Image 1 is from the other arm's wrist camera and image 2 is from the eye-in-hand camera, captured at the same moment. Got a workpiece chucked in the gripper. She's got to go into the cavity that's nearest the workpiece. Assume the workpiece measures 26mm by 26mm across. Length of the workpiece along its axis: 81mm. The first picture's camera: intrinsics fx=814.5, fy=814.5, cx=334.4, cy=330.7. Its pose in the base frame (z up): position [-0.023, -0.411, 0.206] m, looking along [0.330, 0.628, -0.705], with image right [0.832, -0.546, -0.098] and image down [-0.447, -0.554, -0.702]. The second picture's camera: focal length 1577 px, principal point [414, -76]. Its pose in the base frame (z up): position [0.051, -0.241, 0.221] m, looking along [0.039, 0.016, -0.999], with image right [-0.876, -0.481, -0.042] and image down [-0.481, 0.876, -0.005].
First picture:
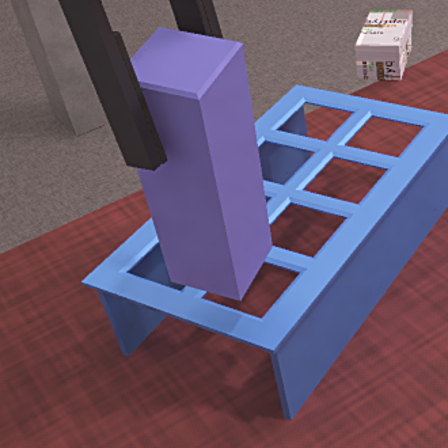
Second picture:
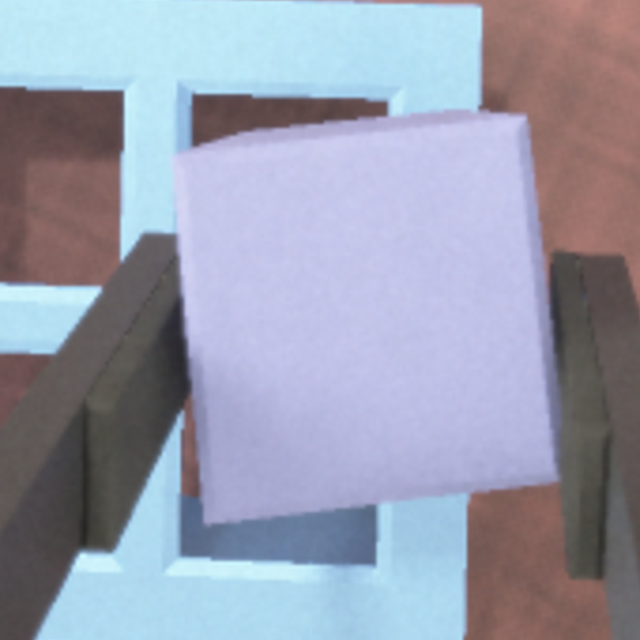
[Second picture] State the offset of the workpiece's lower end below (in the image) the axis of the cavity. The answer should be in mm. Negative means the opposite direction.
0.6
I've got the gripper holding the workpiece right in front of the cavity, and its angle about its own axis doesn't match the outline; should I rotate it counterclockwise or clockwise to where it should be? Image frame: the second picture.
Rotate it 8° clockwise.
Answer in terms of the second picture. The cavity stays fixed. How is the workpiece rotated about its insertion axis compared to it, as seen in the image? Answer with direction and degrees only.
counterclockwise 8 degrees
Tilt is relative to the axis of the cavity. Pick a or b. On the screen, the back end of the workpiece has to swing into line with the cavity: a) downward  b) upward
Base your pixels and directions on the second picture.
a
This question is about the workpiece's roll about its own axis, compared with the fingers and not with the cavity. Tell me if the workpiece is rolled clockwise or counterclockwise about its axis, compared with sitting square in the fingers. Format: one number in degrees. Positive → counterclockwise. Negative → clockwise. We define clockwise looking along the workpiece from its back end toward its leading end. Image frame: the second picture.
9
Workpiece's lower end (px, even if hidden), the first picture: [222, 265]
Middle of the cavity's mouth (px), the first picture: [250, 283]
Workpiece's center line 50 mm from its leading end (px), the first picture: [197, 150]
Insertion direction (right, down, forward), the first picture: [0.10, 0.70, 0.71]
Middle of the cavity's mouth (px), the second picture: [286, 197]
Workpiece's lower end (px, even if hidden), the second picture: [362, 226]
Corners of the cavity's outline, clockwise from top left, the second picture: [190, 93], [389, 100], [383, 301], [184, 293]
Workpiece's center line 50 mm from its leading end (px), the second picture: [365, 271]
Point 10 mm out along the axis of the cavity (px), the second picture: [277, 210]
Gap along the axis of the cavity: 17.3 mm
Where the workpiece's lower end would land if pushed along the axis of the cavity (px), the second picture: [372, 202]
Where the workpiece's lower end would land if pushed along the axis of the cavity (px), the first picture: [232, 302]
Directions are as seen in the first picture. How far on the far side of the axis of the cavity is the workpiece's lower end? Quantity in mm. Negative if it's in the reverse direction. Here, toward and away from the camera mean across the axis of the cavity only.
-8.1
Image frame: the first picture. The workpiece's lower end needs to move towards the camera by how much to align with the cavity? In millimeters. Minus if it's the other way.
-8.1
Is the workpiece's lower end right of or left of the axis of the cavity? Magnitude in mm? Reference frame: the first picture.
Left, 8.1 mm
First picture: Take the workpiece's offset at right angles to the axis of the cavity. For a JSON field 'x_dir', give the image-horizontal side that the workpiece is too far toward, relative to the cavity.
left
